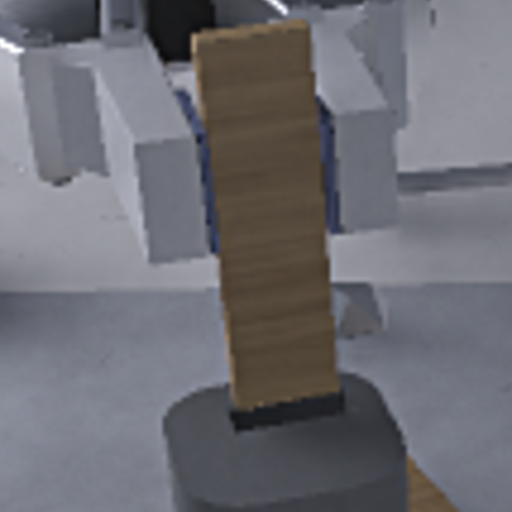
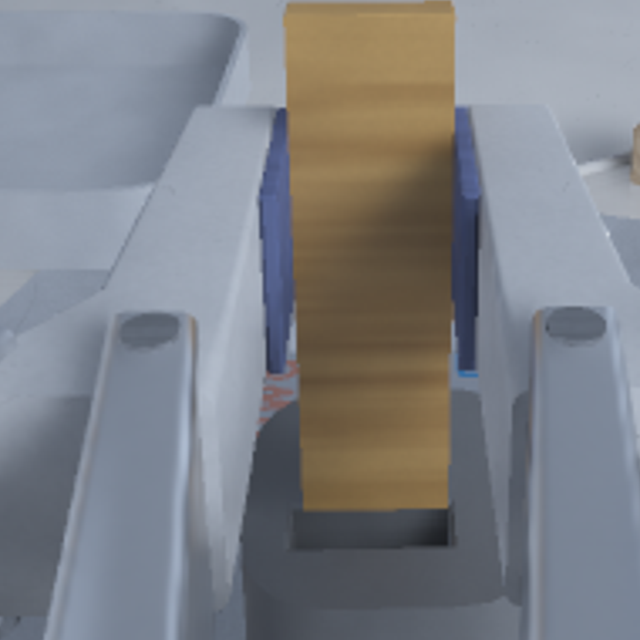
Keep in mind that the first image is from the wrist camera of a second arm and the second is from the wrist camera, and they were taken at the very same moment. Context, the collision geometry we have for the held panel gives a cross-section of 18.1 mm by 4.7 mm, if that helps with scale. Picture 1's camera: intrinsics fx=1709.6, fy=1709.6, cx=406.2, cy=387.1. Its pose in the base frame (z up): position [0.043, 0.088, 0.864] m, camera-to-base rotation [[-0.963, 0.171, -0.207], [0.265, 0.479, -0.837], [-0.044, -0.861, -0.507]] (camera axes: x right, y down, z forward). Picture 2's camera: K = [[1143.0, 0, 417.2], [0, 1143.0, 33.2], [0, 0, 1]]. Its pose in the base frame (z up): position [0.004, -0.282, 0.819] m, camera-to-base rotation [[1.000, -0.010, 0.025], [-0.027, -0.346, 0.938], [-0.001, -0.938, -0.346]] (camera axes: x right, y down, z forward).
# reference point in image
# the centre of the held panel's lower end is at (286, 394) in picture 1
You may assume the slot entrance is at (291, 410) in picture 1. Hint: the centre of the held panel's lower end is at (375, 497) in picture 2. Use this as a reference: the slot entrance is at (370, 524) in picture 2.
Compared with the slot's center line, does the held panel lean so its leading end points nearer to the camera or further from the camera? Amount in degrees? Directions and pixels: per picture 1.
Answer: 0.0°
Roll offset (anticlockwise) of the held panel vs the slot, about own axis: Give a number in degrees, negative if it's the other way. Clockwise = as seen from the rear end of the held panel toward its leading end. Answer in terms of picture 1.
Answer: 0.0
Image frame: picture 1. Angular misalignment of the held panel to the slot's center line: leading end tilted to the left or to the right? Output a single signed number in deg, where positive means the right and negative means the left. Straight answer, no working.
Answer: 0.2
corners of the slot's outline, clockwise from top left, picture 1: (230, 411), (342, 391), (351, 410), (237, 430)
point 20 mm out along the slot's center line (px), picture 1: (281, 310)
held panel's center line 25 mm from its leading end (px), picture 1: (273, 266)
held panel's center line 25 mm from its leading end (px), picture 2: (373, 330)
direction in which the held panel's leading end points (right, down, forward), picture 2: [0.00, 0.94, 0.35]
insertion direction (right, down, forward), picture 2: [0.00, 0.94, 0.35]
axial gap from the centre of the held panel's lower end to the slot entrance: 4 mm
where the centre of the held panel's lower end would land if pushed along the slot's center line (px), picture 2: (376, 520)
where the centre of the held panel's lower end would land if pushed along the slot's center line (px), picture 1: (287, 413)
